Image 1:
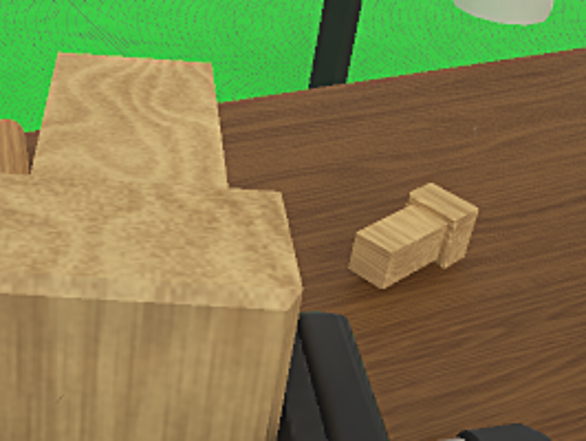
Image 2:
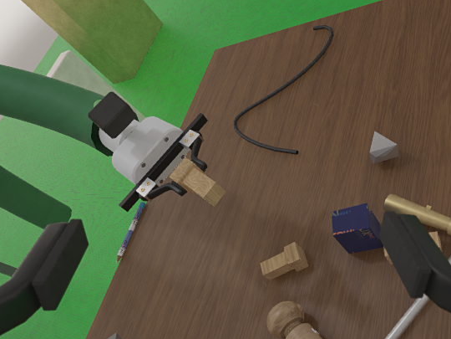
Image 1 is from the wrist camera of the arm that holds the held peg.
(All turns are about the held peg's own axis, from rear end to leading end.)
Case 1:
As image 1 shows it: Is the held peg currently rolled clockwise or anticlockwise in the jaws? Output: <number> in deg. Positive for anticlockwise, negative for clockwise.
-4.4
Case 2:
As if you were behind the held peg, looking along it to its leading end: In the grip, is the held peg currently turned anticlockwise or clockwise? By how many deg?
clockwise, 4.4°
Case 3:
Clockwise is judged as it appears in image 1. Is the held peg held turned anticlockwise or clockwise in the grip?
clockwise
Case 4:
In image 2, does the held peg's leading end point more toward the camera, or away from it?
toward
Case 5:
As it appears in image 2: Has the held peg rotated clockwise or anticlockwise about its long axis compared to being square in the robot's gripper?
anticlockwise
